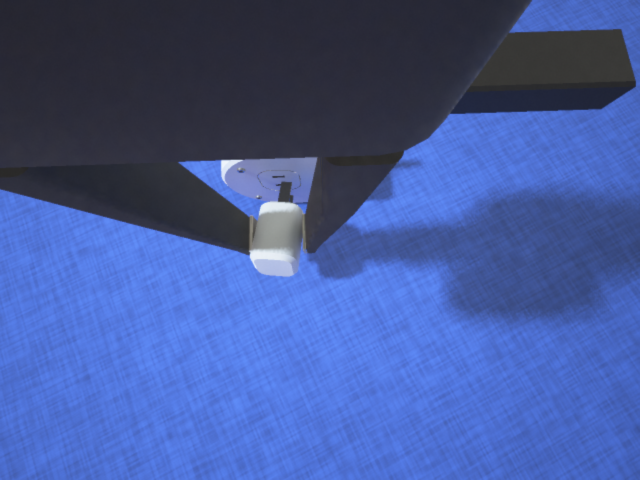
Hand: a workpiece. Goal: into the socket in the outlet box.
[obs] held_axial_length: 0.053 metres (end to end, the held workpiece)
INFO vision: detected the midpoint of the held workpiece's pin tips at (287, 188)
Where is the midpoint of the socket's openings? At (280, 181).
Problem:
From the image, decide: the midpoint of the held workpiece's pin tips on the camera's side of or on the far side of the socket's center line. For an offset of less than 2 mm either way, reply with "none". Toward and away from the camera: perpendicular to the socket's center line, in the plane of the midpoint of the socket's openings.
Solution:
none

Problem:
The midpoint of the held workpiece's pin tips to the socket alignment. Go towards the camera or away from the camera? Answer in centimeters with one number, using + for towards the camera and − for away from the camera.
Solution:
0.05
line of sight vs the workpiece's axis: 52°
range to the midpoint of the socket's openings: 17.7 cm
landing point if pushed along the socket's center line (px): (287, 181)

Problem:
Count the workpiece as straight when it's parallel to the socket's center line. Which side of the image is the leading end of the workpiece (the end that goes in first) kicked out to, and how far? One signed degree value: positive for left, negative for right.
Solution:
-9°
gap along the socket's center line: 0.49 cm
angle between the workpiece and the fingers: 72°
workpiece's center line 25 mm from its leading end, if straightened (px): (288, 228)

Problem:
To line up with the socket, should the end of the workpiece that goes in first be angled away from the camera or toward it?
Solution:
toward

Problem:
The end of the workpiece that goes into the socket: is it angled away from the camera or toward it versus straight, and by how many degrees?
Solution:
Away from the camera, 17°
